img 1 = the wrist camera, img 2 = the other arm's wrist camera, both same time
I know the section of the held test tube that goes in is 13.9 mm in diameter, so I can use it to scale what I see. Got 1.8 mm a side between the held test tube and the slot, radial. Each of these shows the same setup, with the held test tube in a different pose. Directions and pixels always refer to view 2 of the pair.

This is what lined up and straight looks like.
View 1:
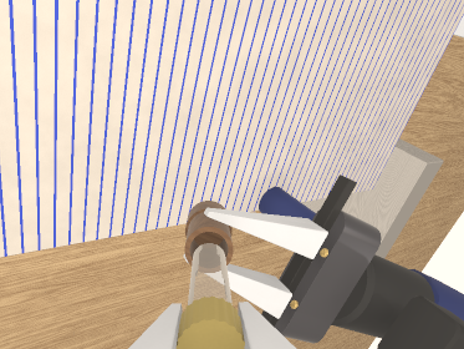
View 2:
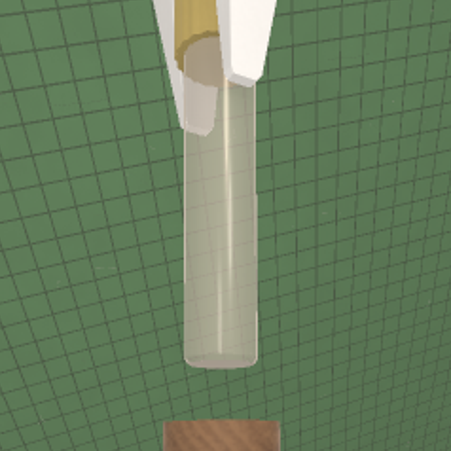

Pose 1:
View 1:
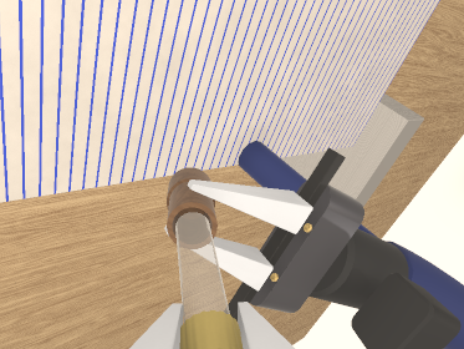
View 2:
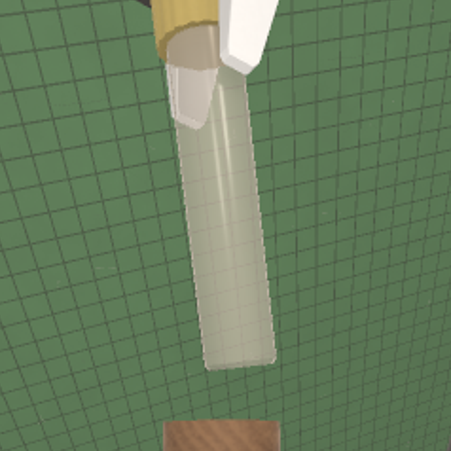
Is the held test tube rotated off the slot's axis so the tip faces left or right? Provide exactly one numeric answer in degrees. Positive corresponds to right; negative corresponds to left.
6

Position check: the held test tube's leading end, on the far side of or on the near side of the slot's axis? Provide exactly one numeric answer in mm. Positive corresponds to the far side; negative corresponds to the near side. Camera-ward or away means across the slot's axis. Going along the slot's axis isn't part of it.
2.2

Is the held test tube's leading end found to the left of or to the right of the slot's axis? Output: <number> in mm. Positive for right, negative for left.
3.9

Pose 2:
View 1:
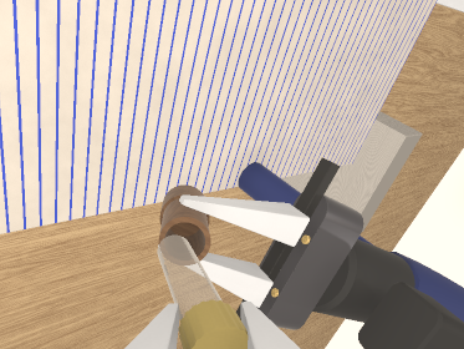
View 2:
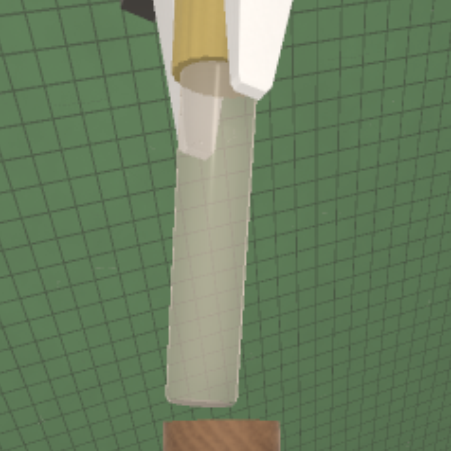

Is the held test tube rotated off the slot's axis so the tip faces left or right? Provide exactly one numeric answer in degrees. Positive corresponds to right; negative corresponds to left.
-4

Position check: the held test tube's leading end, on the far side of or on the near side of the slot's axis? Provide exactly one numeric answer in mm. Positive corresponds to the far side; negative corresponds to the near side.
3.4

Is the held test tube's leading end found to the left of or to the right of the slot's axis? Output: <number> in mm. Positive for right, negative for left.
-3.9

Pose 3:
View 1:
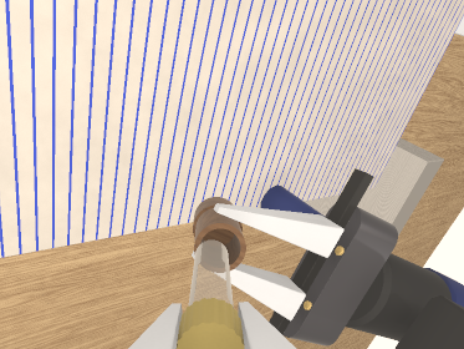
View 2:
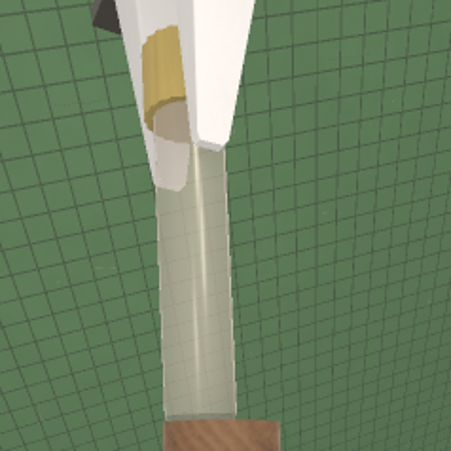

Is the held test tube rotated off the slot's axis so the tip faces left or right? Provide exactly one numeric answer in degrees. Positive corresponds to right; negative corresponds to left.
2

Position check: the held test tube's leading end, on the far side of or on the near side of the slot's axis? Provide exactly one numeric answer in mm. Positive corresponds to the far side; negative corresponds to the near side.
2.2

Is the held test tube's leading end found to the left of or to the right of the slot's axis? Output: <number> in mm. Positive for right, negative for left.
-3.9

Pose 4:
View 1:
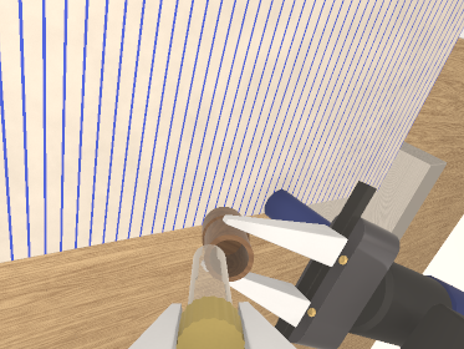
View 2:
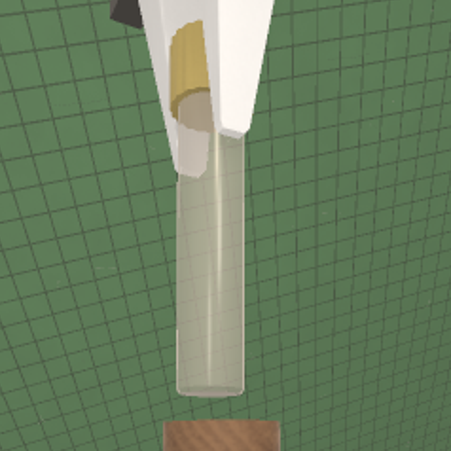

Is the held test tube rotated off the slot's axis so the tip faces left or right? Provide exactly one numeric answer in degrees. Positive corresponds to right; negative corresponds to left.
0

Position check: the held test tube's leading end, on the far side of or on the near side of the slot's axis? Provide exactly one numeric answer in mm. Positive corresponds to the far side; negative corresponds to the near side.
8.7

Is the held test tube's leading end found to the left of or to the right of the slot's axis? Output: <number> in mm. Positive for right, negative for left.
-2.1

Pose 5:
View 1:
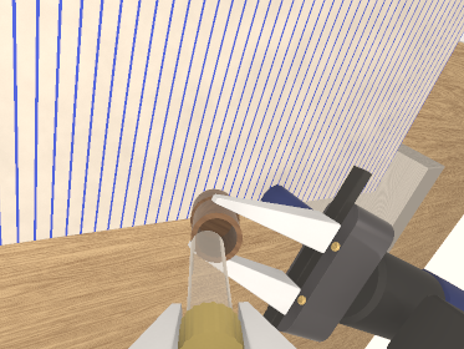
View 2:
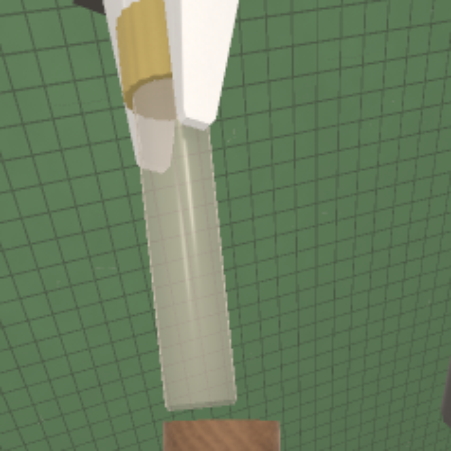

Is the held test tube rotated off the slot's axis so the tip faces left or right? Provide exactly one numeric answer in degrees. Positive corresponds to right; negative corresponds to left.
6

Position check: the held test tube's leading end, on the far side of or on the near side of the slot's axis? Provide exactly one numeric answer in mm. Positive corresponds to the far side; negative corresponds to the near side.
2.6

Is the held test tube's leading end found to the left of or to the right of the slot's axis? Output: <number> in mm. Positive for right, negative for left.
-3.8
